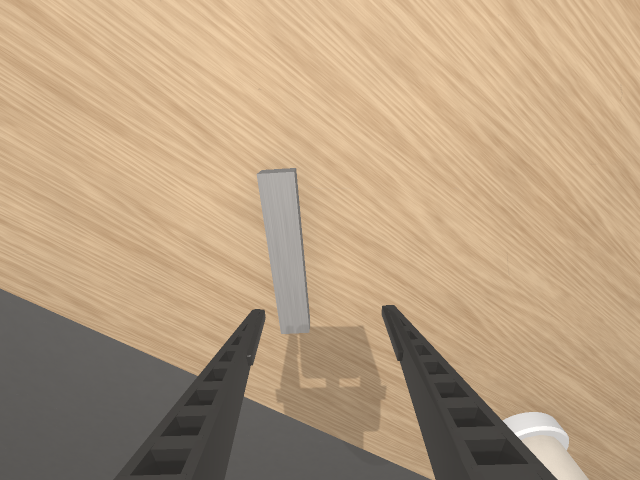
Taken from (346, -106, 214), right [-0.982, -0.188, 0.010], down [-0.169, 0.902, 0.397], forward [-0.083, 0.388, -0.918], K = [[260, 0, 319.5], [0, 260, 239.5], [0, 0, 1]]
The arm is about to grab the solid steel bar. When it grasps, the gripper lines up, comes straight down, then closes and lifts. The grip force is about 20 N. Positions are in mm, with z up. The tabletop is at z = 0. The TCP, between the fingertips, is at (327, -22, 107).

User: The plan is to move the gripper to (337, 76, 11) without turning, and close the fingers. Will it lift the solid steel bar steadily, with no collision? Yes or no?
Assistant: No

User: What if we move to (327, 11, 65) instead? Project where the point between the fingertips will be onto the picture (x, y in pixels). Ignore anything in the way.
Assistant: (313, 310)

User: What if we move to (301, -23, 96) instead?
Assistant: (370, 304)
